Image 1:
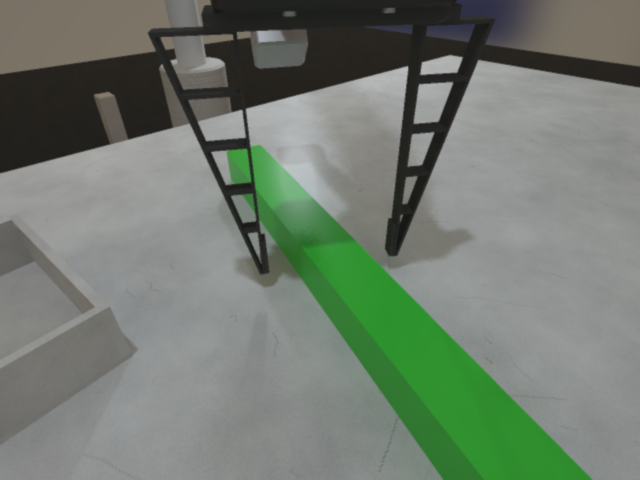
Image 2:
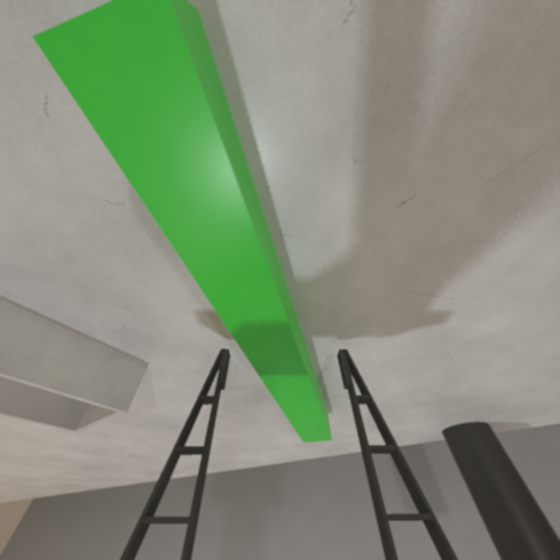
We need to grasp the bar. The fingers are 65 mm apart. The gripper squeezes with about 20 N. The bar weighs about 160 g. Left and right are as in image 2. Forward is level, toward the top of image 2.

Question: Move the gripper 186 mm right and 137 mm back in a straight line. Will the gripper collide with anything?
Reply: Yes.
